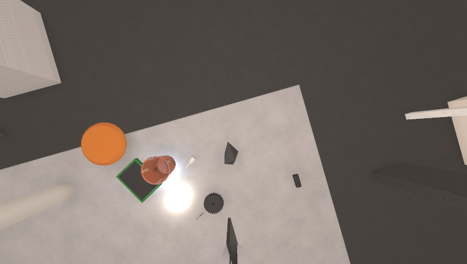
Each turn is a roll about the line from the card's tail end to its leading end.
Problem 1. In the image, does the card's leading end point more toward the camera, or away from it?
away
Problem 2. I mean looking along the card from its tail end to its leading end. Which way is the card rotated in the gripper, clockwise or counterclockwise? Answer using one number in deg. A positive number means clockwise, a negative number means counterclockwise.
-16
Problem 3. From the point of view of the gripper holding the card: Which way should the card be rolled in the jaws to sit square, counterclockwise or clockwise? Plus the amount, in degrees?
16° clockwise
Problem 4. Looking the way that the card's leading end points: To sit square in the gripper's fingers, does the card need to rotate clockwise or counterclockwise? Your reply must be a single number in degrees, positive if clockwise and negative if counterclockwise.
16
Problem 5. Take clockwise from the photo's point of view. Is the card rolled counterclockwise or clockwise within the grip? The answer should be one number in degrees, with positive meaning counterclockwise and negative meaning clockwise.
16
